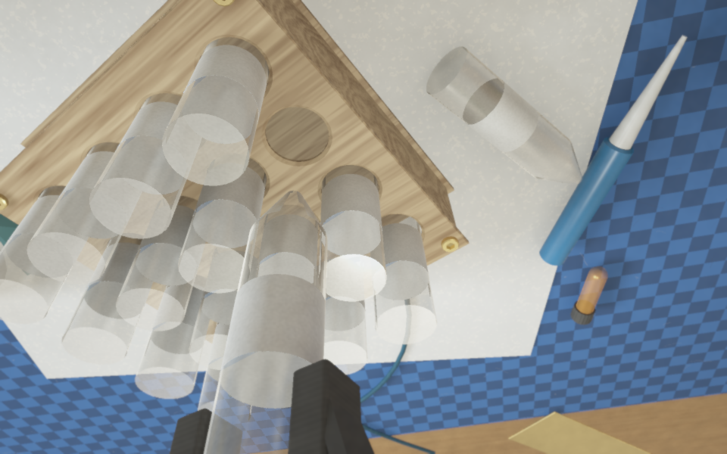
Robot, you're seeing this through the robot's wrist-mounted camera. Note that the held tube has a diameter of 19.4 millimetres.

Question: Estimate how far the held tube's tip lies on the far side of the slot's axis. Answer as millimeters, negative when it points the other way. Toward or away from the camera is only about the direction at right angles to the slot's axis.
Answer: 0.1
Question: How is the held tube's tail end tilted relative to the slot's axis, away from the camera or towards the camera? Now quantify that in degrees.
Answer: 1° away
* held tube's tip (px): (293, 197)
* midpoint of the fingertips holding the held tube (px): (266, 402)
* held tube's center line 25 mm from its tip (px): (285, 262)
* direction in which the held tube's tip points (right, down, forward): [-0.03, -0.66, 0.75]
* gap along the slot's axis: 31.1 mm
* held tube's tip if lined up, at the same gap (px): (290, 196)
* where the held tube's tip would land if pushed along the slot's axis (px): (300, 137)
